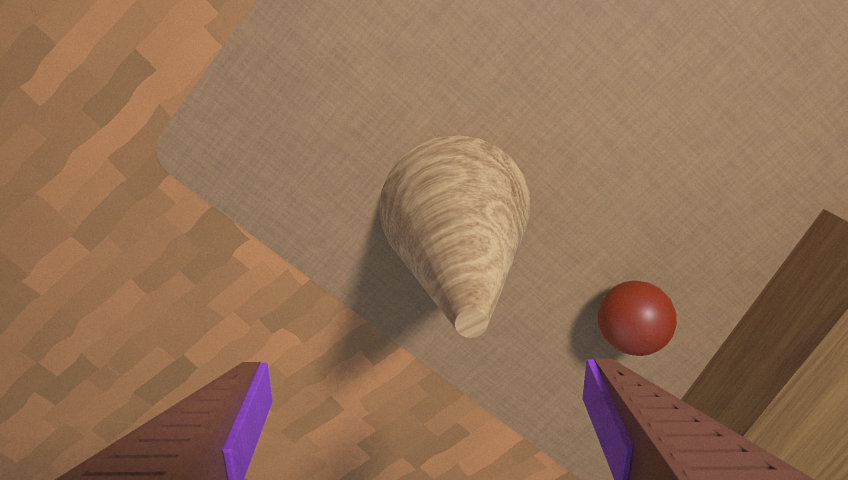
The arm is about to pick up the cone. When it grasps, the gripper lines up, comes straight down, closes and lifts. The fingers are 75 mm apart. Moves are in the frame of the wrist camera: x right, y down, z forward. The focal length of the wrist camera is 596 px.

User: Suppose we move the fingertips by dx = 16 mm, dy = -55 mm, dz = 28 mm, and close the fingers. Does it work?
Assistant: No.

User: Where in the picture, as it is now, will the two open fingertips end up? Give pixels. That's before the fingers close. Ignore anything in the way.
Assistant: [349, 165] and [612, 162]

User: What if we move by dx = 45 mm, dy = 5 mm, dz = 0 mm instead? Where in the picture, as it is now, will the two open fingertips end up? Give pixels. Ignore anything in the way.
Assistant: [458, 403] and [772, 400]

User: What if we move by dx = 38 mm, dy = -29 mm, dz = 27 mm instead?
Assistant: [427, 256] and [691, 254]

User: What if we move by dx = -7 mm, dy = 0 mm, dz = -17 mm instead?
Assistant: [213, 401] and [570, 397]

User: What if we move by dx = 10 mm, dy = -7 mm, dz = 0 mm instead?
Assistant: [311, 353] and [625, 350]

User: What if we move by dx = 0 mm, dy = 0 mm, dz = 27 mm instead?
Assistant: [294, 359] and [558, 356]

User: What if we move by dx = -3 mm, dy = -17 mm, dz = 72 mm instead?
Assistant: [312, 286] and [520, 284]
